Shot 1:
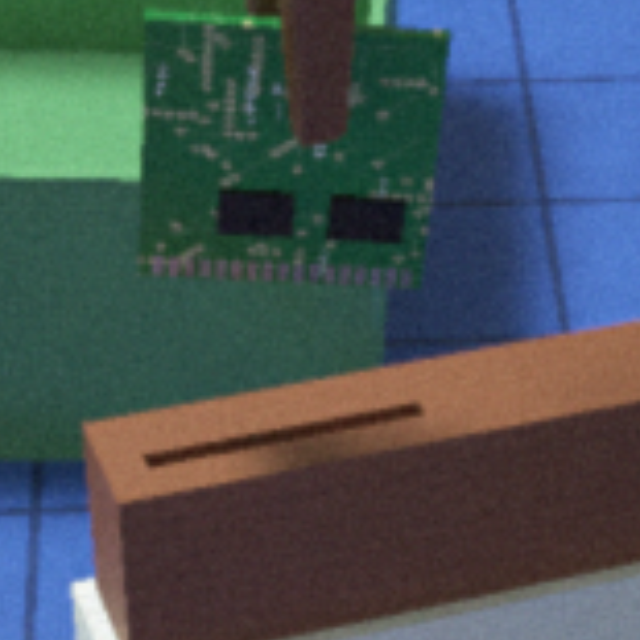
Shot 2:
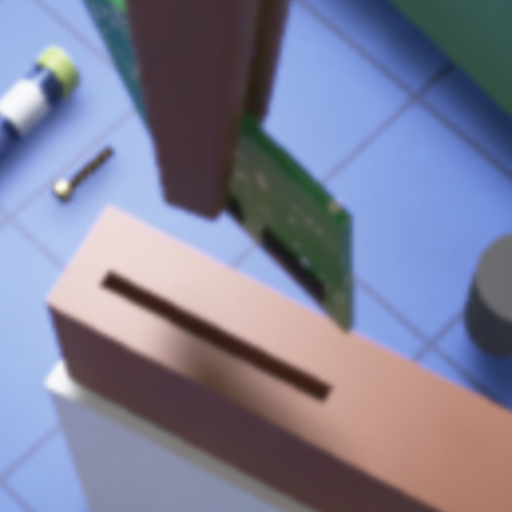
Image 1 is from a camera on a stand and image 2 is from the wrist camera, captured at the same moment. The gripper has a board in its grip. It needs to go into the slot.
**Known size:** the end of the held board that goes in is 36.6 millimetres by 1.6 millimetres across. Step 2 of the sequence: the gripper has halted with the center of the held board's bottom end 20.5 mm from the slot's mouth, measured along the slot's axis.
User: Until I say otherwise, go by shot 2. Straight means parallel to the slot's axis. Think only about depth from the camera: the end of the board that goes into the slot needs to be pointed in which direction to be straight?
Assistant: Toward the camera

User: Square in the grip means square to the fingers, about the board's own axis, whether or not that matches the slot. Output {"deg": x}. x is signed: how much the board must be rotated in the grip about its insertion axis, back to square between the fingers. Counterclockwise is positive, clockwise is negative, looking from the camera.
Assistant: {"deg": 24}

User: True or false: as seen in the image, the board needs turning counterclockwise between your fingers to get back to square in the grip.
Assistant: True

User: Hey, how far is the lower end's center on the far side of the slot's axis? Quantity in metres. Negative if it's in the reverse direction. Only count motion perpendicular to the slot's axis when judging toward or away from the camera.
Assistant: 0.0049

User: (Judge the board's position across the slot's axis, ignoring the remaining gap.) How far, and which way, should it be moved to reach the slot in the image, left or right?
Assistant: 4.3 mm left

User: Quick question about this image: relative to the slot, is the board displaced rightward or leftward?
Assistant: It's displaced rightward.

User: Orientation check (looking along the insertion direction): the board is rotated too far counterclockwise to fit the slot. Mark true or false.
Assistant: False

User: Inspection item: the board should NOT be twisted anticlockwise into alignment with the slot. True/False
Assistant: False
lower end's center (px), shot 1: (280, 278)
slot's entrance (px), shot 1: (285, 434)
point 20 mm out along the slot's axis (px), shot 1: (281, 309)
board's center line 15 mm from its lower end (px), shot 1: (286, 201)
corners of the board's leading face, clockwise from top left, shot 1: (138, 266), (420, 281), (420, 290), (138, 276)
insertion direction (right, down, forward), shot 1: [-0.06, 0.80, 0.59]
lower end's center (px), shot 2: (252, 233)
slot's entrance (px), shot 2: (214, 335)
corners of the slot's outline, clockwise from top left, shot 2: (108, 268), (334, 386), (324, 404), (98, 285)
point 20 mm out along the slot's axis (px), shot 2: (217, 267)
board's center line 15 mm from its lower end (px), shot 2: (239, 195)
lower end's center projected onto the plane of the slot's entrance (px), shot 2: (245, 306)
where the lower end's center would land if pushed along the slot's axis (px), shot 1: (284, 406)

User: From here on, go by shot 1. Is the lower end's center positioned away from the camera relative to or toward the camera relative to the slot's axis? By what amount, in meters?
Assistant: away, 0.0065 m

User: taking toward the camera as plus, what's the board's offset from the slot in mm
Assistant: -6.5 mm
